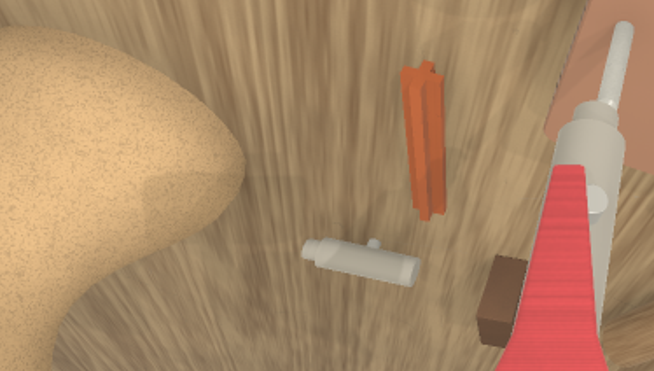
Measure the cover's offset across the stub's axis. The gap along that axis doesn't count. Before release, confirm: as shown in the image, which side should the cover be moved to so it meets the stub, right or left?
Right
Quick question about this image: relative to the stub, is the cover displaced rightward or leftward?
It's displaced leftward.
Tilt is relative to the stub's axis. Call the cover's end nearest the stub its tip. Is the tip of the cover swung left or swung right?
It's swung left.
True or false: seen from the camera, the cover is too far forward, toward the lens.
True
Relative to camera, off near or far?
Near
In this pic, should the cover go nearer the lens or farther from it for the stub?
Farther
